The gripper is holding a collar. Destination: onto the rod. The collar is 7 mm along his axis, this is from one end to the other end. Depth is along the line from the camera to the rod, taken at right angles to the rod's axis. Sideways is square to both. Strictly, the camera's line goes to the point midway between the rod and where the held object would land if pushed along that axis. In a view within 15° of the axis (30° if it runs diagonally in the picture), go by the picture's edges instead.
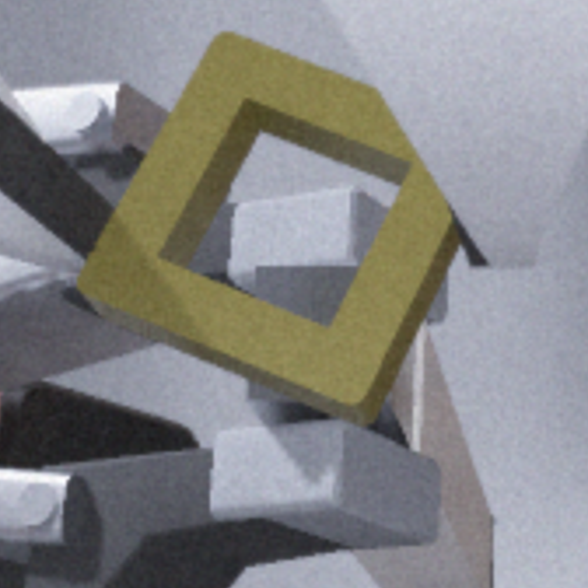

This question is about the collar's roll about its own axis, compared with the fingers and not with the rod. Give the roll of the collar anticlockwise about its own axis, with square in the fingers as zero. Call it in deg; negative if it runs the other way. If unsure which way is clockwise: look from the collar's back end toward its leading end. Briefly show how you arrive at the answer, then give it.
Across its leading end, its midline runs from [231, 373] to [366, 114]
Square in the fingers, that would run from [290, 385] to [310, 104]
So it's rolled about 23° clockwise
So: -23
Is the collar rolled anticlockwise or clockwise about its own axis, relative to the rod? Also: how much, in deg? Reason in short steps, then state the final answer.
Across its leading end, its midline runs from [231, 373] to [366, 114]
Matched to the rod, that would run from [290, 385] to [310, 104]
So it's rolled about 23° clockwise
So: clockwise, 23°
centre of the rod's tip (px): [321, 332]
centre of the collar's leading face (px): [300, 240]
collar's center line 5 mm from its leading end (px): [290, 217]
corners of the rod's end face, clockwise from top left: [256, 265], [395, 265], [389, 401], [245, 401]
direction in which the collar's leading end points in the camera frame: [0.00, 0.36, 0.93]
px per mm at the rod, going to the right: 10.6
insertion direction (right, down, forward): [0.00, 0.35, 0.94]
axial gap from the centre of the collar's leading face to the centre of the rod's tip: 24.0 mm
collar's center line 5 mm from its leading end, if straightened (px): [289, 218]
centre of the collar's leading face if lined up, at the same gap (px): [275, 245]
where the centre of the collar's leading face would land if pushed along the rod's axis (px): [343, 327]
